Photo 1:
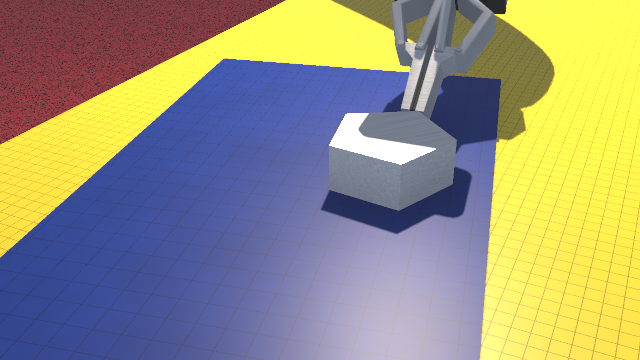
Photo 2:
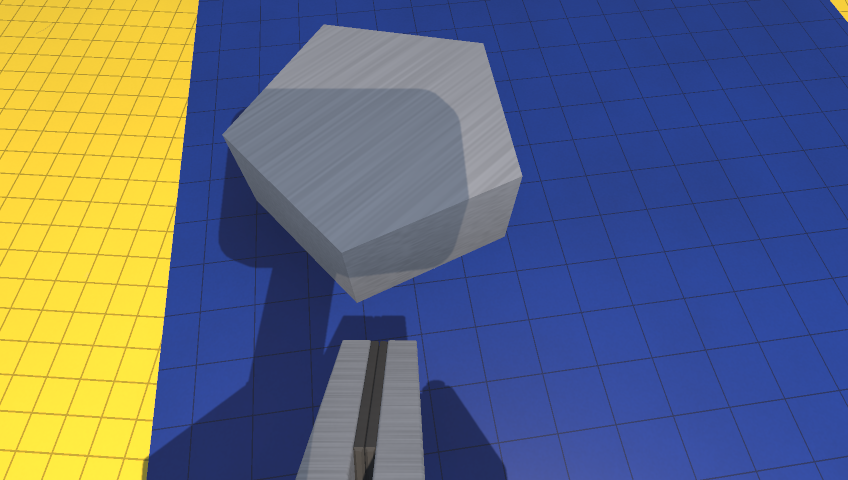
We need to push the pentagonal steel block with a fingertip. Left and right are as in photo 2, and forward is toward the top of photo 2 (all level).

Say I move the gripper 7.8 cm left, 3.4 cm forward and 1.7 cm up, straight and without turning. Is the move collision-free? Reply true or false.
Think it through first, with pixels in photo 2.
Path of the gripper's tip: (380, 380) to (61, 222)
Height above the table: 1.5 cm to 3.1 cm
Nothing is in the way.
Answer: true
